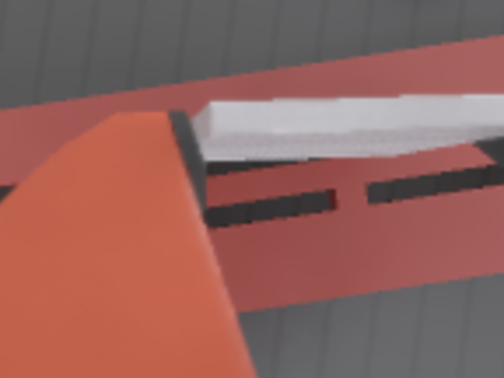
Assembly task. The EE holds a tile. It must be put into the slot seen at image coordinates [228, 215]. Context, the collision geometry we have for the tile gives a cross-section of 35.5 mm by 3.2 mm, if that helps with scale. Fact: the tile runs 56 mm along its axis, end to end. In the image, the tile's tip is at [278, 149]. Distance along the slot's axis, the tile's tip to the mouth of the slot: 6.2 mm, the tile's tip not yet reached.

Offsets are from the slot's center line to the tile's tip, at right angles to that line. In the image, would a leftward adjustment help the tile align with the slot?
Yes

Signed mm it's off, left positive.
-7.1 mm

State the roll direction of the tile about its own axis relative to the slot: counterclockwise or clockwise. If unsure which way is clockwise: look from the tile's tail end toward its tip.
Clockwise

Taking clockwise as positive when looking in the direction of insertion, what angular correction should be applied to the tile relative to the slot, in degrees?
-6.9°

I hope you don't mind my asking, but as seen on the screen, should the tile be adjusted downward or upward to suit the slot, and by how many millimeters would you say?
Downward, 10.4 mm

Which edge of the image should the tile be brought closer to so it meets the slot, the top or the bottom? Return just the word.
bottom
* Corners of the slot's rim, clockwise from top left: [118, 221], [334, 188], [338, 210], [122, 242]
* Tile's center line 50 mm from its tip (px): [371, 119]
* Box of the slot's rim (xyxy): [118, 188, 338, 242]
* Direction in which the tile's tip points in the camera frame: [-0.01, 0.04, 1.00]
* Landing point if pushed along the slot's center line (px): [271, 152]
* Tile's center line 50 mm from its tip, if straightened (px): [368, 114]
